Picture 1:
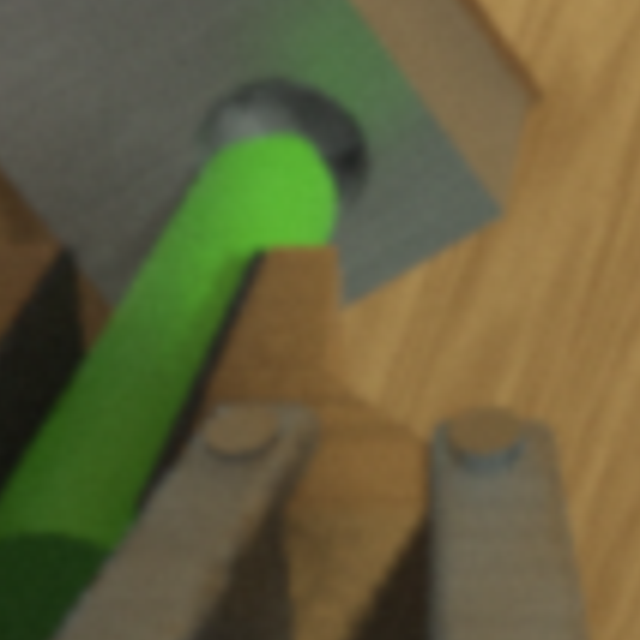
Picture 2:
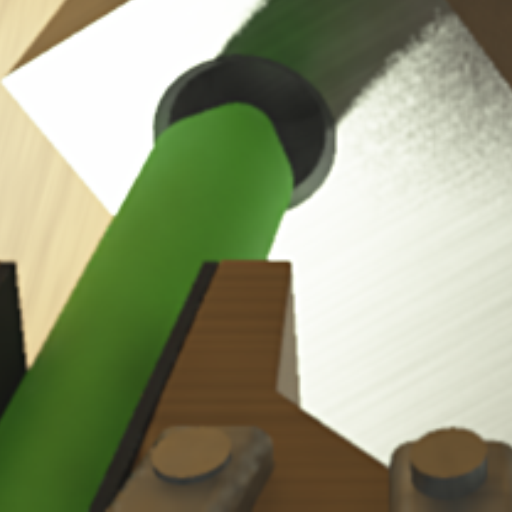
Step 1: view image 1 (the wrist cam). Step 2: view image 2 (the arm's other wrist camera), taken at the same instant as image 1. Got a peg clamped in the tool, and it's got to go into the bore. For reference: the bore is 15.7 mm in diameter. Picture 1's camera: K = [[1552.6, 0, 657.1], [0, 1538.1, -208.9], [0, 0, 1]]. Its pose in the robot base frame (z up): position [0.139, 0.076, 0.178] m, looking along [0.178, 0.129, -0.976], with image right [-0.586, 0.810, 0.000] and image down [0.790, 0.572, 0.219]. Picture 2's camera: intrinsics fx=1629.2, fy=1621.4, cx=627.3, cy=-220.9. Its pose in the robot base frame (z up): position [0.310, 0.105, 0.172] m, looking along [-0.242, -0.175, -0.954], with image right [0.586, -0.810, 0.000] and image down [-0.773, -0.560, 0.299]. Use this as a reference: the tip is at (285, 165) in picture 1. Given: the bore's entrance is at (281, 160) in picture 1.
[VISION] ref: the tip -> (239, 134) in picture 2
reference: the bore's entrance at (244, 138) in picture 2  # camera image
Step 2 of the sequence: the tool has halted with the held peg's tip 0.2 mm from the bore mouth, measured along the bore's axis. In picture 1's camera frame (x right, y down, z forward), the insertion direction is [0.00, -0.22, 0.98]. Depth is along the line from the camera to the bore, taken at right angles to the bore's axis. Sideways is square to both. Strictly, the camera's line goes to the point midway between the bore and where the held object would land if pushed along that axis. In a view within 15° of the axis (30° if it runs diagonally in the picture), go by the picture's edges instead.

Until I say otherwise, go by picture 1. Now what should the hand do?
It's lined up and straight, so push it straight in.
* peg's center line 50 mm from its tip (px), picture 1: (128, 473)
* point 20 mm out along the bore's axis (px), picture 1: (230, 257)
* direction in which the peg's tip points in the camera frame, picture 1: [0.00, -0.22, 0.98]
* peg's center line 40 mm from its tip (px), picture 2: (116, 404)
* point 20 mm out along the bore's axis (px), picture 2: (192, 254)
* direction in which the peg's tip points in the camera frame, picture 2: [0.00, -0.30, 0.95]
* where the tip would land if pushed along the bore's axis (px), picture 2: (239, 133)
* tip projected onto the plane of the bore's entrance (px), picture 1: (286, 164)
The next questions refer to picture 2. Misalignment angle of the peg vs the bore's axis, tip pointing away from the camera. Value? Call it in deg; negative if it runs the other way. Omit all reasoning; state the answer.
0
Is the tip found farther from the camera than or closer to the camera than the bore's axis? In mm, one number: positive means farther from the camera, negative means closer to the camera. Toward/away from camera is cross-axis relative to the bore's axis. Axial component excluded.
-0.2
